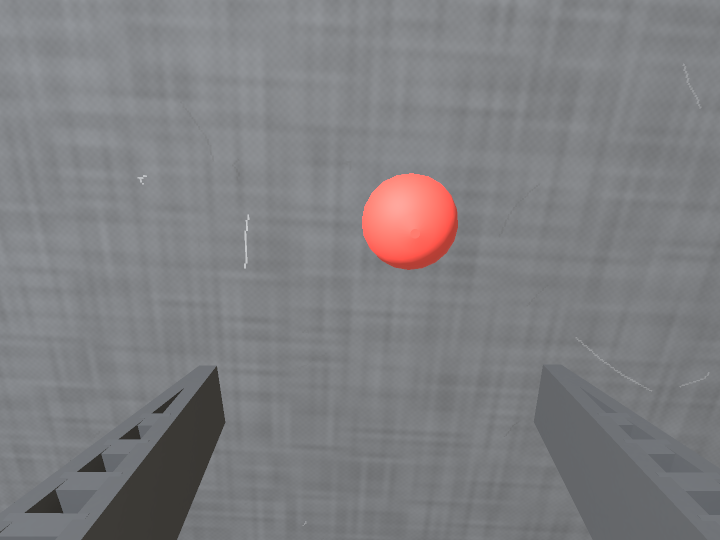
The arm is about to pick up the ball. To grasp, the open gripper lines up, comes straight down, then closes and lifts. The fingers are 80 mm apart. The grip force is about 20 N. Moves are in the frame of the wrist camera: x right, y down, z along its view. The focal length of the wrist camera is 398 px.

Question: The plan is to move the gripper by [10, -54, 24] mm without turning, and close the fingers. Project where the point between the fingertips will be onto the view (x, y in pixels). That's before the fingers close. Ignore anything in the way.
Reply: [407, 197]

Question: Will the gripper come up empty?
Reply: No
